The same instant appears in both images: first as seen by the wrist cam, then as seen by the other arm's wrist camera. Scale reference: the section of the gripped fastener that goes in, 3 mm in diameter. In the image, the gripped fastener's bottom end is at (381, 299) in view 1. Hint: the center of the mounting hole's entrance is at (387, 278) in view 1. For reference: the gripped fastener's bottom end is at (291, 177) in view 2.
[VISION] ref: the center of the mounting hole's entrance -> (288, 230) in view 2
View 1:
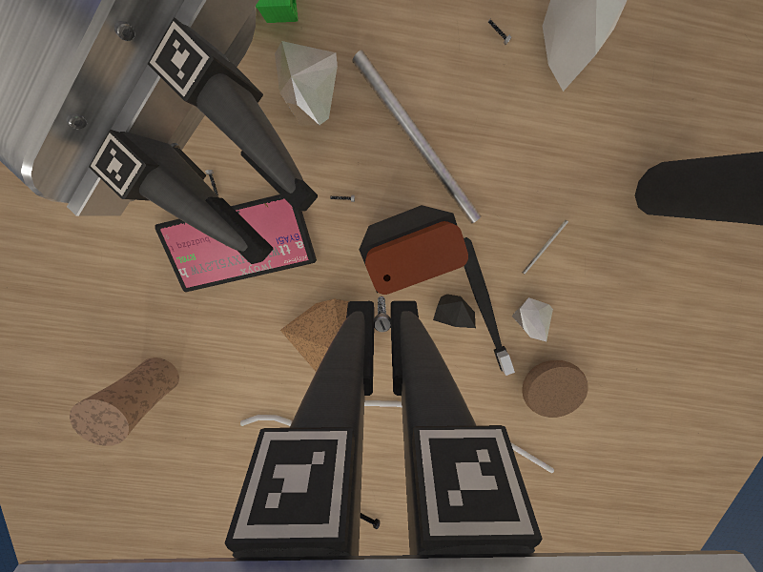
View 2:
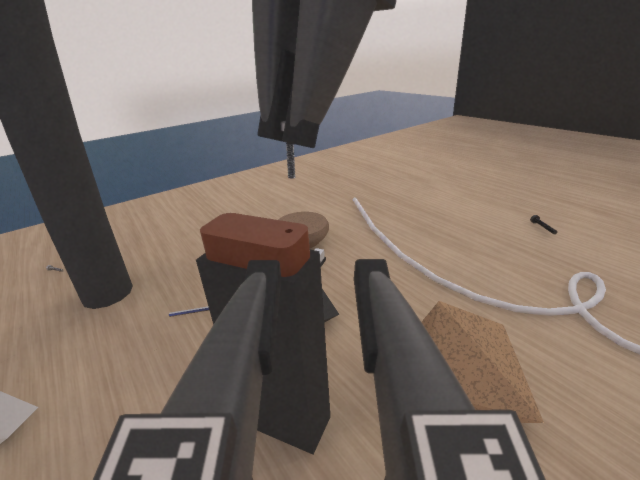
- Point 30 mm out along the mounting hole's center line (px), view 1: (388, 300)
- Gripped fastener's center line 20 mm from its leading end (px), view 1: (382, 324)
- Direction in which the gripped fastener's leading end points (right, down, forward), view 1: [-0.03, -0.36, 0.93]
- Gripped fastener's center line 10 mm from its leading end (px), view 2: (290, 151)
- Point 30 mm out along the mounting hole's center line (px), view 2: (280, 159)
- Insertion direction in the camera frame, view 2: [0.06, 0.87, 0.50]
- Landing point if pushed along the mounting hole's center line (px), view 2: (297, 230)
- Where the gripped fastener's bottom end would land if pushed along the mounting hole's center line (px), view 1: (381, 282)
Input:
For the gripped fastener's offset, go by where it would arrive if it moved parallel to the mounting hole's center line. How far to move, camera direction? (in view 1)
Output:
2.1 mm toward the camera.
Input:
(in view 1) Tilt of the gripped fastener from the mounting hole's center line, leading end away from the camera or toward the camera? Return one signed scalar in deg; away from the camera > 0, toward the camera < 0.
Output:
-4
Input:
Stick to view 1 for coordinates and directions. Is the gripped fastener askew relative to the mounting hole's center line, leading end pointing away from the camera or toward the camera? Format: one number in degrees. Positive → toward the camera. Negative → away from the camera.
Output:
+4
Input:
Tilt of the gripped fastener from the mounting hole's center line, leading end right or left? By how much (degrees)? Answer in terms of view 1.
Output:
Left, 1°
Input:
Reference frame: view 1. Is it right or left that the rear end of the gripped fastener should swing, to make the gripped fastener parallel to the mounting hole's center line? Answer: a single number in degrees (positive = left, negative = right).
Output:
+1
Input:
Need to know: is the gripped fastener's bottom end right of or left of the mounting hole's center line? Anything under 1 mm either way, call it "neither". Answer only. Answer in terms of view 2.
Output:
Right
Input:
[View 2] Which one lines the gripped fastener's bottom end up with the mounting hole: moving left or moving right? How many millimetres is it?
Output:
Left, 3.3 mm
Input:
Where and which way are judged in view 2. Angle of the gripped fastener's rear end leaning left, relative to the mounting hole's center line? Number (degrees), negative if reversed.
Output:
-3
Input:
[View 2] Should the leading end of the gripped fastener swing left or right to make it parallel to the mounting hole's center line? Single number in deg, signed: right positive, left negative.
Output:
+3
